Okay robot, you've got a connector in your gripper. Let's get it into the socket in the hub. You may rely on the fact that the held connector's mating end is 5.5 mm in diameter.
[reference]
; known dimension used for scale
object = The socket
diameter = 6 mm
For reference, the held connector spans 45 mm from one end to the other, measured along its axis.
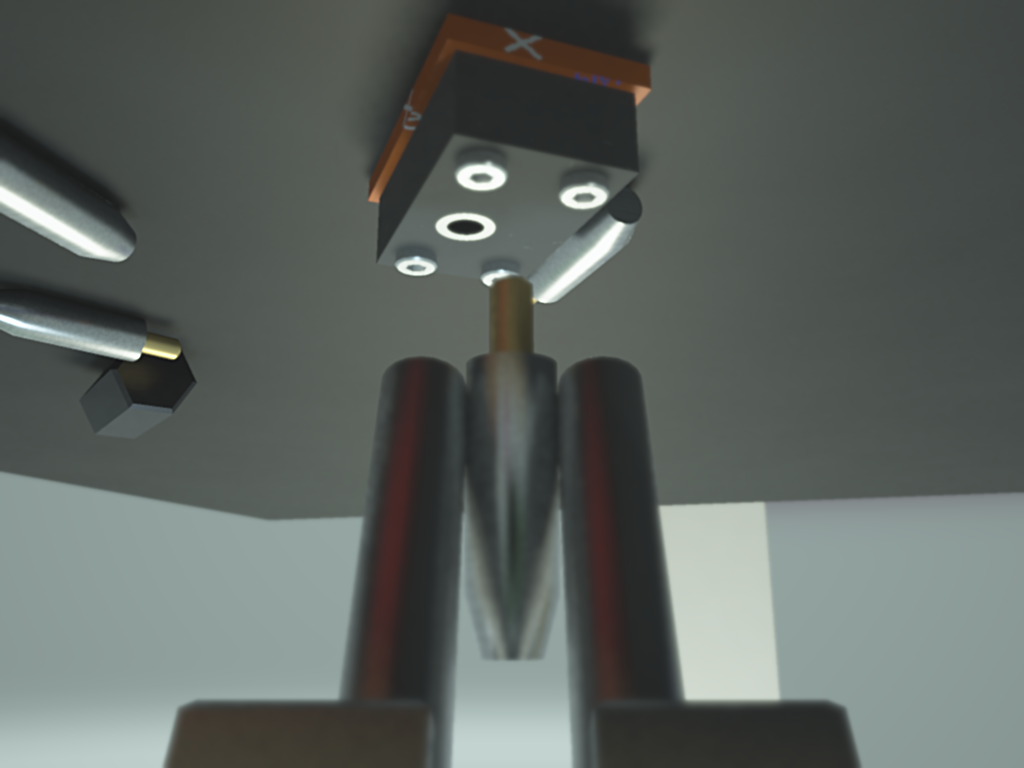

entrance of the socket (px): [465, 227]
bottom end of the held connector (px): [511, 280]
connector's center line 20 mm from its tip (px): [511, 436]
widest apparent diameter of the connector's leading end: 30 px
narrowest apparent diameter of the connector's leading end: 11 px
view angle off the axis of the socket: 64 degrees
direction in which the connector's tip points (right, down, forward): [0.00, -0.97, 0.25]
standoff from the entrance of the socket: 16.4 mm
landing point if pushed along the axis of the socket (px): [511, 163]
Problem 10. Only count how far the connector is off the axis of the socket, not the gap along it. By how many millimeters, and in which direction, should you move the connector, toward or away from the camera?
19.2 mm away from the camera
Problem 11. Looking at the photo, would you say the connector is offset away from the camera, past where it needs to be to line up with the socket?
No
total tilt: 1 degree
